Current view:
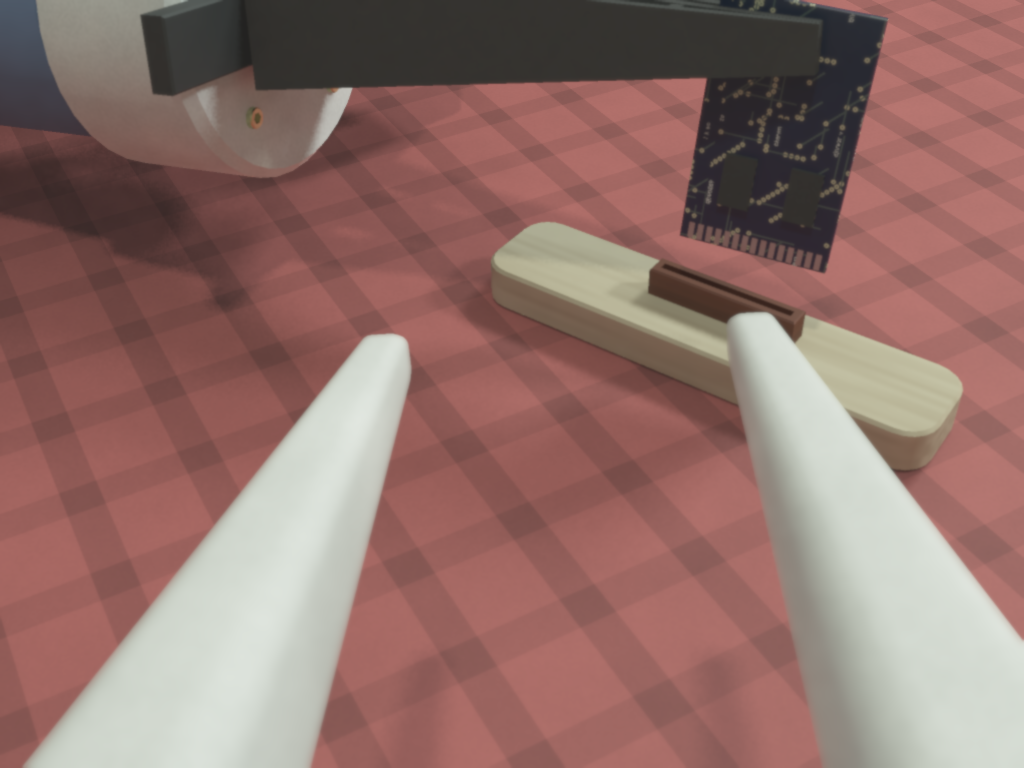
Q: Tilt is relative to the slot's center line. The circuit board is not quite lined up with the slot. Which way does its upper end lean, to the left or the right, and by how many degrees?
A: To the right, 4°
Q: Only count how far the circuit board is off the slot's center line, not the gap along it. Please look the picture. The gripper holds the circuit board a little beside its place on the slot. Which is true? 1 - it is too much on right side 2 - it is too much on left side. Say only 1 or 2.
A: 1
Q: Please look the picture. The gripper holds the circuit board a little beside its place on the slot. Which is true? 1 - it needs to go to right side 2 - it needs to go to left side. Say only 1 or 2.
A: 2
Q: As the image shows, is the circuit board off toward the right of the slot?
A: Yes
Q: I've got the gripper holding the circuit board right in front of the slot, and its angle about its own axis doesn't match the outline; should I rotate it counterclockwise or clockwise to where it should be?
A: Rotate it 12° clockwise.
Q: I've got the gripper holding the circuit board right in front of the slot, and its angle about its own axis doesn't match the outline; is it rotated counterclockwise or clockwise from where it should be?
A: It's rotated 12° counterclockwise from where it should be.
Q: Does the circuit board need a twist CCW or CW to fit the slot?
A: It needs a 12° twist CW.
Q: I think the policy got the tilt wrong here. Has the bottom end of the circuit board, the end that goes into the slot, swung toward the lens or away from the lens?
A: toward
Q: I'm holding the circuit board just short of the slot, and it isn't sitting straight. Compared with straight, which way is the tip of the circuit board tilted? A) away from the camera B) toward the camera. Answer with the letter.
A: B
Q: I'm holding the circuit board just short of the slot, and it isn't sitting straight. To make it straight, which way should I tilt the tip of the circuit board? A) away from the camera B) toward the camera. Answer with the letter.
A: A
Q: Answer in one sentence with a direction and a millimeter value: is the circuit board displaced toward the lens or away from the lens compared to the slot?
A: It is displaced 2.5 mm toward the lens.
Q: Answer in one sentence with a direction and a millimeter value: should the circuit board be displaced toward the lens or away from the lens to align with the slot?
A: It should be displaced 2.5 mm away from the lens.
